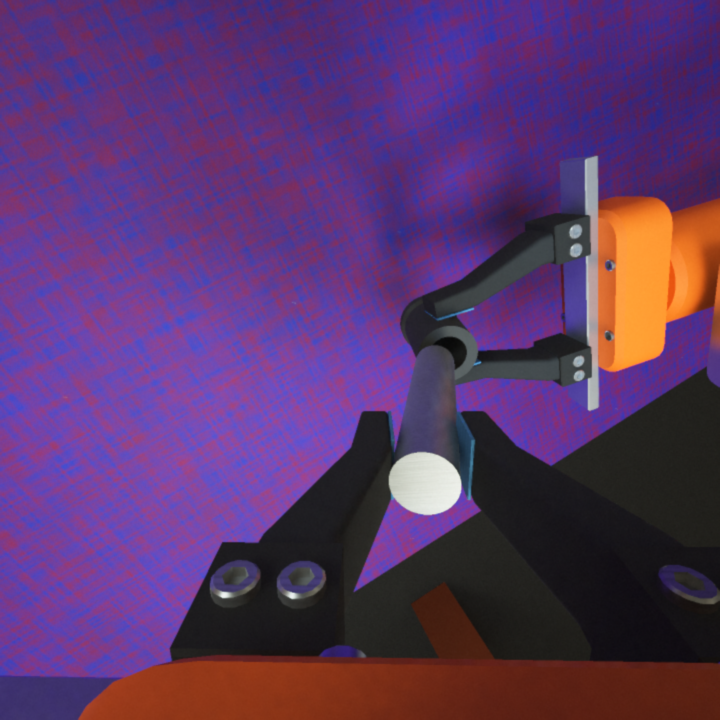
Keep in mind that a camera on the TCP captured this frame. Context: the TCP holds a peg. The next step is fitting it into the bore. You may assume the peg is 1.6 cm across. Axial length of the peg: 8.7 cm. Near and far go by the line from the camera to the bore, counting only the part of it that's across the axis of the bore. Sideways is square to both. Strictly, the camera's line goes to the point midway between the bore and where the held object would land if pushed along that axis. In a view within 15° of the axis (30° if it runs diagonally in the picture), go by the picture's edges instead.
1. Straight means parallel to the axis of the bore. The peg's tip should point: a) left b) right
a
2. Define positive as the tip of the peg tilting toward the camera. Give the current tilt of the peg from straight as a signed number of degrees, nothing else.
-13
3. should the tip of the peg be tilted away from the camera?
no
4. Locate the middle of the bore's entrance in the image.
(447, 354)
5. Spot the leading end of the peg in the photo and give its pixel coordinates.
(434, 363)
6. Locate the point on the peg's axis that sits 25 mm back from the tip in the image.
(432, 385)
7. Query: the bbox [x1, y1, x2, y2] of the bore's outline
[428, 336, 466, 371]
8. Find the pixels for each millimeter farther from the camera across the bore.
2.1
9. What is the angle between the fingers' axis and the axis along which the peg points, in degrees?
10
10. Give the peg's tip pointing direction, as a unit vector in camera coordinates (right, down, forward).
[0.19, -0.30, 0.93]
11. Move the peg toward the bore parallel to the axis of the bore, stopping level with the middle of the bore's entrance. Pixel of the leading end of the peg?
(431, 357)
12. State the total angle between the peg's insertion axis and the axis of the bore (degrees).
16
